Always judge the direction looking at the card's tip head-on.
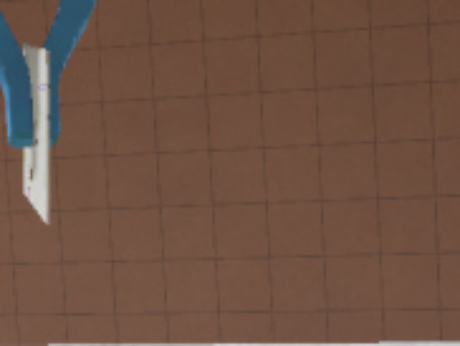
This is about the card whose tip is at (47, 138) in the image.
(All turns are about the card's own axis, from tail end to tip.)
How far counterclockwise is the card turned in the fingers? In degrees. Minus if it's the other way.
-1
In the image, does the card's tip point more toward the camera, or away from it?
Toward
